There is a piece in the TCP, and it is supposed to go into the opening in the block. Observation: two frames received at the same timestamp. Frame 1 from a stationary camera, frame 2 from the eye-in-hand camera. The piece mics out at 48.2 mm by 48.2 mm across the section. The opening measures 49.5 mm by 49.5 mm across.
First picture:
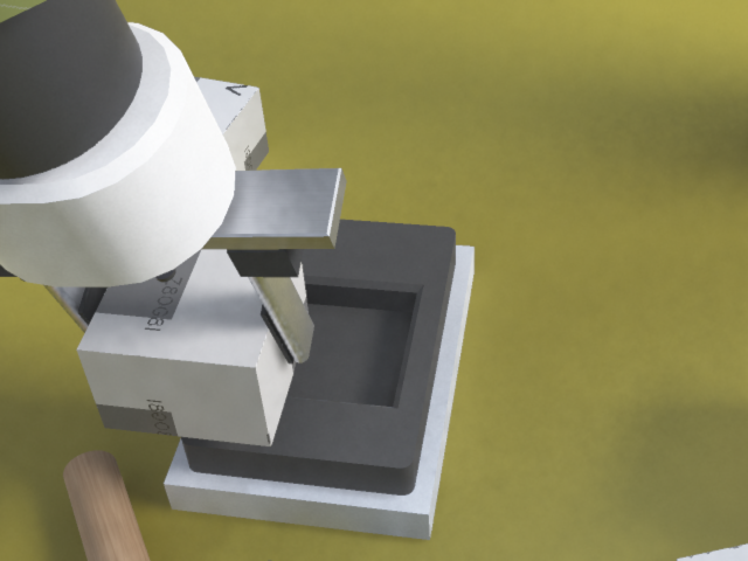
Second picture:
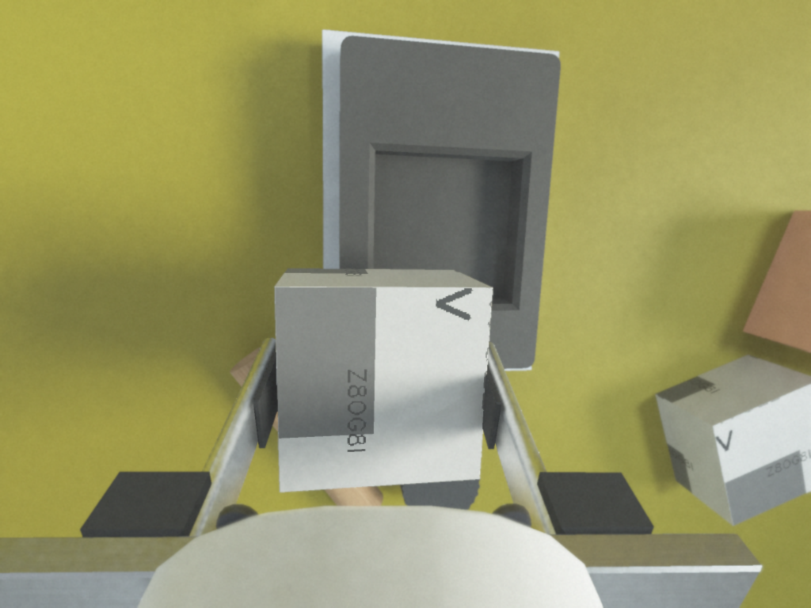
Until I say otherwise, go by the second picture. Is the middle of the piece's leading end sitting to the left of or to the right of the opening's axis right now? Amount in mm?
27.4 mm left
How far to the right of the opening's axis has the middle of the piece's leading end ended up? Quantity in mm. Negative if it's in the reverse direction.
-27.4
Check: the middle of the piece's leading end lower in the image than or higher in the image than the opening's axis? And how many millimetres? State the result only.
33.8 mm lower
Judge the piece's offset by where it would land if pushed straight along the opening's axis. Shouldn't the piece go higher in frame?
Yes
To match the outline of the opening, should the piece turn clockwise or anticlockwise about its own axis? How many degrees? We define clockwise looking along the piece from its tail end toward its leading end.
0.0 deg
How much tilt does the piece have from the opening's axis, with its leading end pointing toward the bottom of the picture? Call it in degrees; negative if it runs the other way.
0.0
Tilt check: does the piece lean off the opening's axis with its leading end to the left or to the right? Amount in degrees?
0.4 deg left
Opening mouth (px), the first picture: [329, 336]
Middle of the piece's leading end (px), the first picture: [211, 372]
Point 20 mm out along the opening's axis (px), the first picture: [323, 291]
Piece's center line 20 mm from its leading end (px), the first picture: [199, 324]
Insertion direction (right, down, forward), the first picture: [0.06, 0.72, 0.69]
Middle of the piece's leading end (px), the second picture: [372, 349]
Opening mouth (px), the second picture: [449, 231]
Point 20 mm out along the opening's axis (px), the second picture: [466, 234]
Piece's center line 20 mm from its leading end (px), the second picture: [379, 372]
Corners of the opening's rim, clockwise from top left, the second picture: [375, 149], [525, 157], [514, 304], [373, 305]
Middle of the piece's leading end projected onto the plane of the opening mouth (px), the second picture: [367, 333]
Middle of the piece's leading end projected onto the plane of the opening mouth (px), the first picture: [220, 411]
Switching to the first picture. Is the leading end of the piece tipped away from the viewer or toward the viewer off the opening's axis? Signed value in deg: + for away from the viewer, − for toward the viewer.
0.1
